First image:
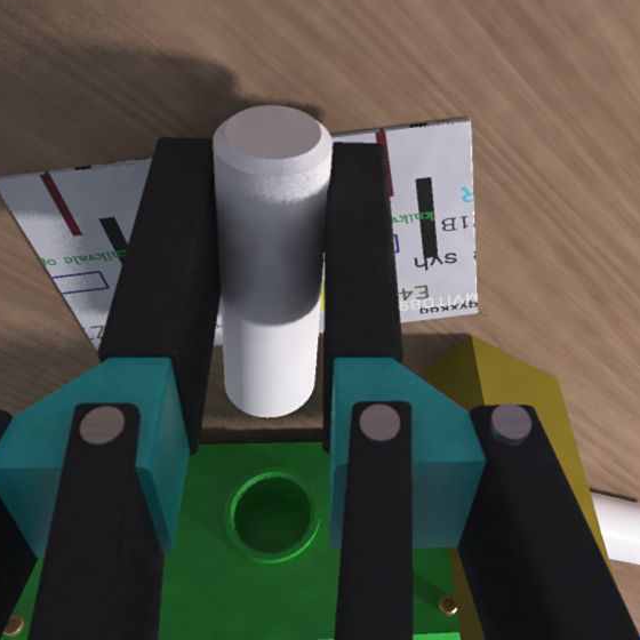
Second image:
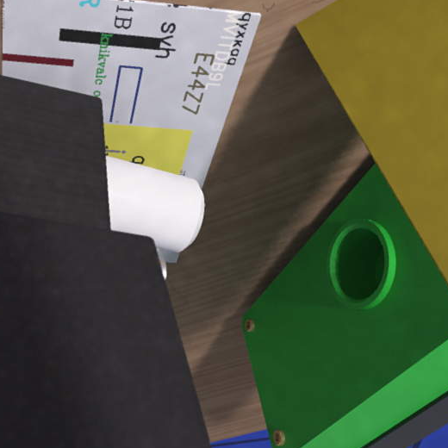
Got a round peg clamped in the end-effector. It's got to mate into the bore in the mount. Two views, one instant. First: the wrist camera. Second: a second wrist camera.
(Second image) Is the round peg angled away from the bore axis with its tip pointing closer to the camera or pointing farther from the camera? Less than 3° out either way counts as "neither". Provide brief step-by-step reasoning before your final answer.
Tip at [190, 217]
20 mm back along its center line: [111, 197]
If it were straight, that would be at [111, 201]
The difference has a component of 0.2 px farther from the camera
At about 1.14 px/mm, that's 0.2 / 1.14 = 0.2 mm
Its tail end leans asin(0.2 / 20) = 1° that way, so its tip points closer to the camera
So: neither

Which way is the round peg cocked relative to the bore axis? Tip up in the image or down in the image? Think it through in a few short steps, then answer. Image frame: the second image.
Tip at [190, 217]
20 mm back along its center line: [111, 197]
If it were straight, that would be at [111, 201]
The difference has a component of 4.5 px up in the image
At about 4.36 px/mm, that's 4.5 / 4.36 = 1.0 mm
Its tail end leans asin(1.0 / 20) = 3° that way, so its tip points down in the image
So: Down
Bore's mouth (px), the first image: [272, 511]
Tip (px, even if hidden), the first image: [270, 384]
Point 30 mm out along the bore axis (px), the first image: [269, 444]
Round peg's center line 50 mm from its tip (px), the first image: [272, 191]
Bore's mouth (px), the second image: [355, 262]
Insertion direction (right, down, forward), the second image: [0.95, 0.21, 0.25]
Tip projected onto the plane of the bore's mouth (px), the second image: [349, 247]
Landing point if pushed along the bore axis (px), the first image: [274, 492]

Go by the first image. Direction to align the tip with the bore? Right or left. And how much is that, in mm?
Left, 0.5 mm
